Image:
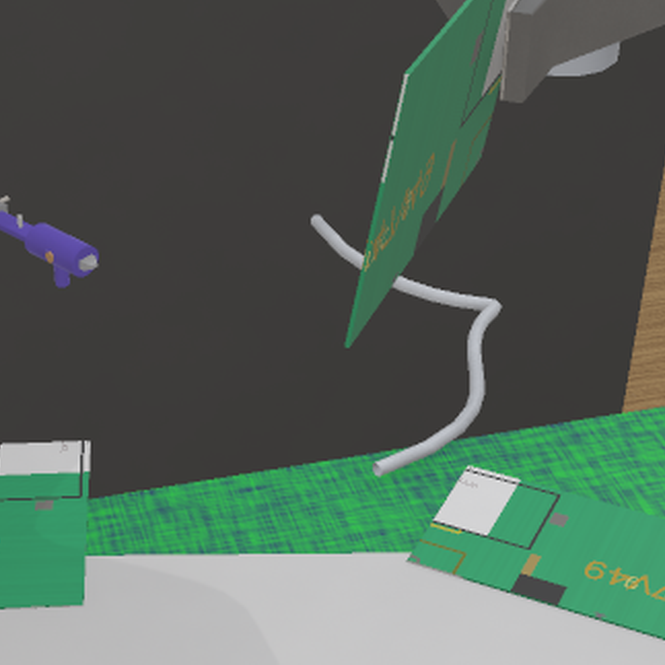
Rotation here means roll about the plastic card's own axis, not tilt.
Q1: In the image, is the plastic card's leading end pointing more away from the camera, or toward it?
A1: Toward
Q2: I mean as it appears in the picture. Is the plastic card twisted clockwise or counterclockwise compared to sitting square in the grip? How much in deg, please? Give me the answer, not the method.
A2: 8.3° clockwise
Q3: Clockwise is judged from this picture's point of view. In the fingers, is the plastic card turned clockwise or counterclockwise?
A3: Clockwise
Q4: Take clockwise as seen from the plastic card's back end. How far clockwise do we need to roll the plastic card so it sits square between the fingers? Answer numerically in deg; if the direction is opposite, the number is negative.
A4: 8.3
